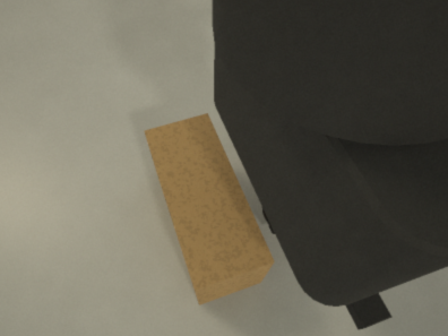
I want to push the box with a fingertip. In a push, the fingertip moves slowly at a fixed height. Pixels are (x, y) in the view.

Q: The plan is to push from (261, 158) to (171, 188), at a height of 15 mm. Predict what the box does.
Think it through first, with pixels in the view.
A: In the view, it goes mostly left.
The center of mass is at (203, 208). Projected to the push's height, it's at (203, 213).
The push's line passes above the center of mass.
Pushing left, above the center of mass, turns it counterclockwise.
Answer: It slides, and turns counterclockwise by about 40° (seen from above).
